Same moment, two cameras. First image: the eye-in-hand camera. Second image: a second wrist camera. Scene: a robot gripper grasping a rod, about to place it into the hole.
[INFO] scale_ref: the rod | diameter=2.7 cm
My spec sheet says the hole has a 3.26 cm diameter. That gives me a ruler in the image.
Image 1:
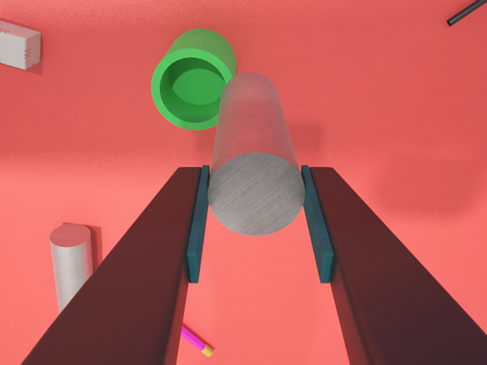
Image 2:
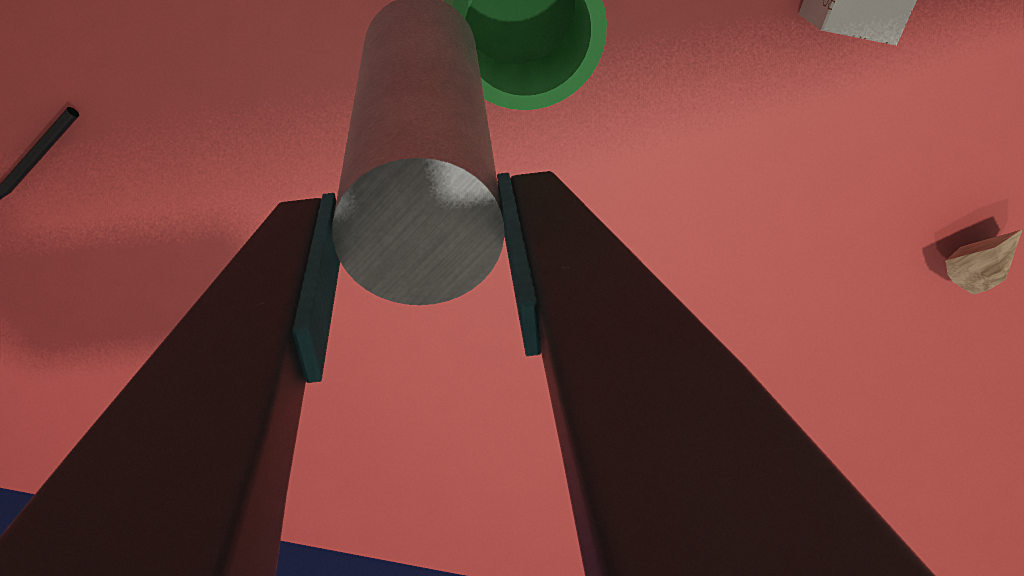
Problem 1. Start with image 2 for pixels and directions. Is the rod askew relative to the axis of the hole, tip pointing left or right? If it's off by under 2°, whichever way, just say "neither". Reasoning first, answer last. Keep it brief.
Tip at [420, 51]
50 mm back along its center line: [419, 139]
If it were straight, that would be at [420, 132]
The difference has a component of 2.2 px left
At about 5.2 px/mm, that's 2.2 / 5.2 = 0.4 mm
Its back end leans asin(0.4 / 50) = 0° that way
Final answer: neither
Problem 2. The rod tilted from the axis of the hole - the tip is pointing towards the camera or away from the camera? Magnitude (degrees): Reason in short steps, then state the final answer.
If it were straight, the rod would be seen about 17° from end-on
It's seen about 19° from end-on
Its back end leans 19 - 17 = 2° away from the camera, so its tip points towards the camera
Final answer: Towards, 2°
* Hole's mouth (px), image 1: [193, 91]
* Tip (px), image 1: [249, 101]
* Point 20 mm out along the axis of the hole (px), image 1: [188, 105]
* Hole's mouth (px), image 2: [527, 33]
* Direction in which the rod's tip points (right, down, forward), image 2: [-0.08, -0.56, 0.82]
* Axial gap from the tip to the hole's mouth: 9.9 mm
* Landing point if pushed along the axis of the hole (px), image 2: [420, 39]
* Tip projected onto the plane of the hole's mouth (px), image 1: [249, 94]
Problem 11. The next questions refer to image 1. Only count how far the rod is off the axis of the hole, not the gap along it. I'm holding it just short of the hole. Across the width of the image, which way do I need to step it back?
To the left.
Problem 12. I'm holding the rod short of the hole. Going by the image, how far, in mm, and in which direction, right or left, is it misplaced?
27.0 mm, right
